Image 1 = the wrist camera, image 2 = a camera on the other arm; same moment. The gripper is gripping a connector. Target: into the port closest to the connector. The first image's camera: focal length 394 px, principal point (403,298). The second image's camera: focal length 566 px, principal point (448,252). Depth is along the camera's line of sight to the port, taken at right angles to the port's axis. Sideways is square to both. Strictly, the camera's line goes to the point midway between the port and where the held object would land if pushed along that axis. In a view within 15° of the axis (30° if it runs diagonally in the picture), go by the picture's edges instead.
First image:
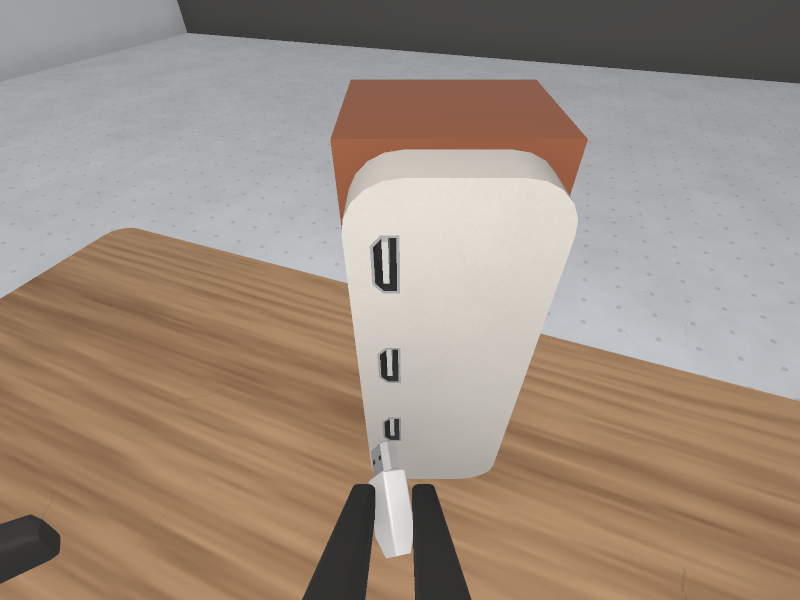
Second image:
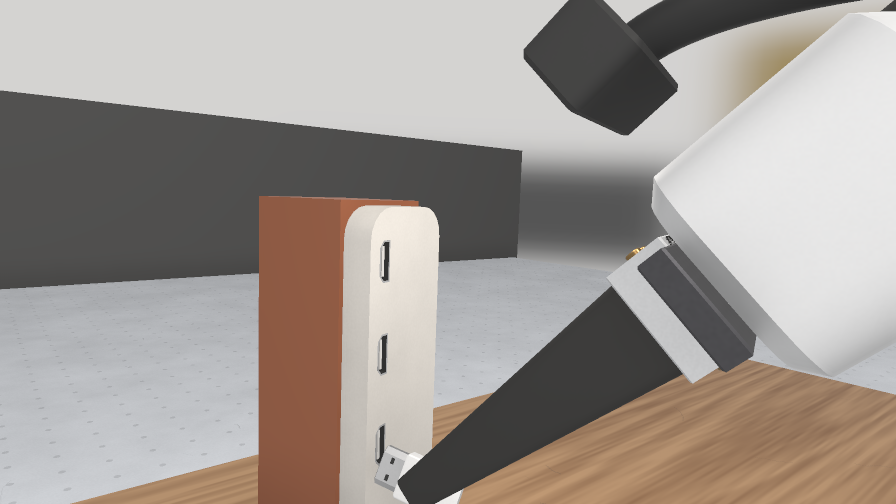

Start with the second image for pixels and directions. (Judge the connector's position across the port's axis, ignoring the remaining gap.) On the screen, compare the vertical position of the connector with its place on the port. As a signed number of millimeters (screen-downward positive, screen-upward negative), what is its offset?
+6.0 mm
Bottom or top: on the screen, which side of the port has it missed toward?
bottom
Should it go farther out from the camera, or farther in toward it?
Farther out from the camera, 0.6 mm.
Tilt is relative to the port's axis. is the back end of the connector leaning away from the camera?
yes
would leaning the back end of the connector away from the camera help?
no
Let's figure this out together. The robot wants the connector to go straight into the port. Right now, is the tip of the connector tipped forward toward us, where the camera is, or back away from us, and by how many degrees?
Forward toward us, 16 degrees.
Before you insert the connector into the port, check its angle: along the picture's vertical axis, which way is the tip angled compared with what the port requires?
Up
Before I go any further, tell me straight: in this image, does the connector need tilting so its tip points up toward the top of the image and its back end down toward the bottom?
No
